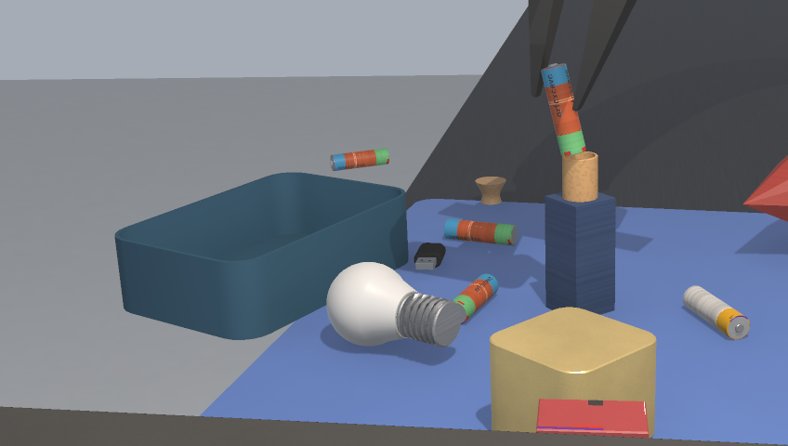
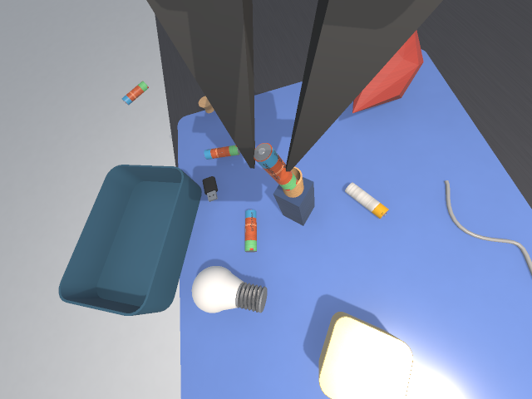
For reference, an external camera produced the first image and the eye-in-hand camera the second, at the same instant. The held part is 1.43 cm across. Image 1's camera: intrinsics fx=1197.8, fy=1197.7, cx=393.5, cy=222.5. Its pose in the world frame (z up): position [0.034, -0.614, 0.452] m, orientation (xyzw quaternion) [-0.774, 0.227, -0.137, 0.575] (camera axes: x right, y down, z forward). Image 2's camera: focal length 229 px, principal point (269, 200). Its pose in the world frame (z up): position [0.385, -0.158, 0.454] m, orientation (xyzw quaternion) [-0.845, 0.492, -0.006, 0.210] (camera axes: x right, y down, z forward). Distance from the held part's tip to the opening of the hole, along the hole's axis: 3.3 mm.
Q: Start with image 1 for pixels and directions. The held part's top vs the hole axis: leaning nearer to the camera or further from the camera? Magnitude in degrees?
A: 5° further
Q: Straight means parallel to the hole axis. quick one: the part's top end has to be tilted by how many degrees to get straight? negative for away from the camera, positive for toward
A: +5°
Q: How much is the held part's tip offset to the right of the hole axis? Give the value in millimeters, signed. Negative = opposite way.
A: -3.3
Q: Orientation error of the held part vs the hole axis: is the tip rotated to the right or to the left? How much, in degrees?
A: 13° right
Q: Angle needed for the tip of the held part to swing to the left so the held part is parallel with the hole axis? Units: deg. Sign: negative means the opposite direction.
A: 13
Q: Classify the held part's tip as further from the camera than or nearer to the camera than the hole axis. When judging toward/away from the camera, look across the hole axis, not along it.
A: nearer
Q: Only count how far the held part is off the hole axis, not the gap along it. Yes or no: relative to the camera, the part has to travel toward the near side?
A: No
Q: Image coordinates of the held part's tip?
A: (573, 153)
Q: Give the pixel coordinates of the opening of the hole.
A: (579, 155)
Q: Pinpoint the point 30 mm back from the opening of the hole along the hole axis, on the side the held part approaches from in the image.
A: (579, 103)
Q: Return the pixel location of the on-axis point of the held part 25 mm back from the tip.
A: (563, 110)
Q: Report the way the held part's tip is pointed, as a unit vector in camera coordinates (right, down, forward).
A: [0.26, 0.95, 0.17]
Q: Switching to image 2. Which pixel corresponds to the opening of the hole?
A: (290, 176)
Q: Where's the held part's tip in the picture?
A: (289, 182)
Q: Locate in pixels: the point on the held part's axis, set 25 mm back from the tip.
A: (277, 169)
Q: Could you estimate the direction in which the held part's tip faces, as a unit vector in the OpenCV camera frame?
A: [0.43, 0.34, 0.84]
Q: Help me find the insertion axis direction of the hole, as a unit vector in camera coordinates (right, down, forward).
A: [0.20, 0.36, 0.91]
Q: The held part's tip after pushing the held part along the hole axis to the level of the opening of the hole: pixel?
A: (289, 184)
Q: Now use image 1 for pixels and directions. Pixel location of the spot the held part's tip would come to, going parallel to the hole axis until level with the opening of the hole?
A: (573, 158)
